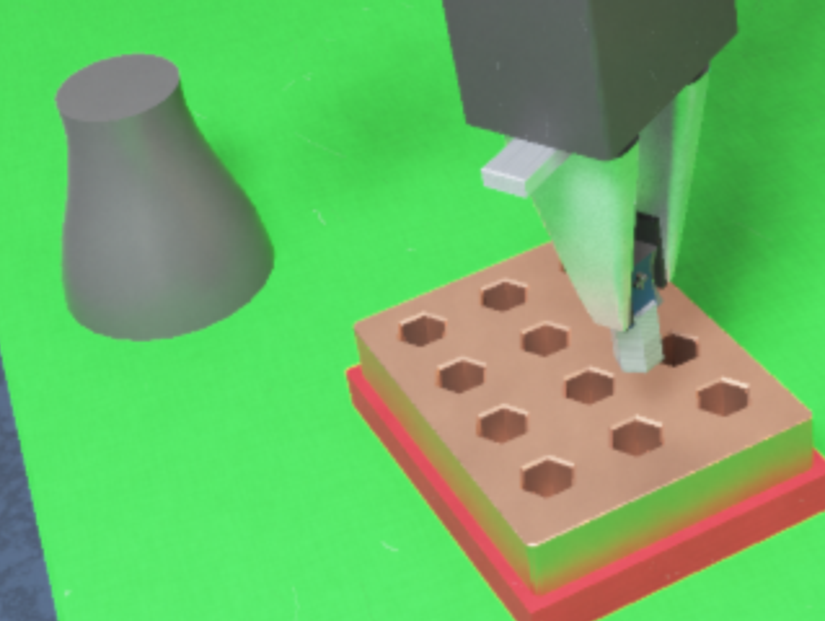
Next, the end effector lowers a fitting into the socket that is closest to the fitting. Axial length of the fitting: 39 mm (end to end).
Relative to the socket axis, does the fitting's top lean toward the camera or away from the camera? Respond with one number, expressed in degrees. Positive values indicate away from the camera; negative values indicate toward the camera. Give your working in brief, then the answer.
If it were straight, the fitting would be seen about 50° from end-on
It's seen about 49° from end-on
Its top leans 50 - 49 = 1° toward the camera, so its tip points away from the camera
Answer: -1
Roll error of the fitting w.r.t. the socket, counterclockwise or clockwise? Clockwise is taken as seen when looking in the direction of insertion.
counterclockwise
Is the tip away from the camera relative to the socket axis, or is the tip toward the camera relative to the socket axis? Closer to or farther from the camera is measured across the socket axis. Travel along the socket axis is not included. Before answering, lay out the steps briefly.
Tip at (638, 358), socket at (636, 435)
Gap along the axis ≈ 24.4 mm
Pushed straight in, it lands at (644, 419)
Its miss has a component of 16.1 px away from the camera
Scale that way ≈ 2.19 px/mm
Offset = 16.1 / 2.19 = 7.4 mm
Answer: away
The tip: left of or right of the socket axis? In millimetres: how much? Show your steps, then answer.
Tip at (638, 358), socket at (636, 435)
Gap along the axis ≈ 24.4 mm
Pushed straight in, it lands at (644, 419)
Its miss has a component of 9.2 px right
Scale that way ≈ 3.28 px/mm
Offset = 9.2 / 3.28 = 2.8 mm
Answer: 2.8 mm right
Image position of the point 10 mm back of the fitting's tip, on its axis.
(635, 333)
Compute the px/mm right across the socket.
3.3
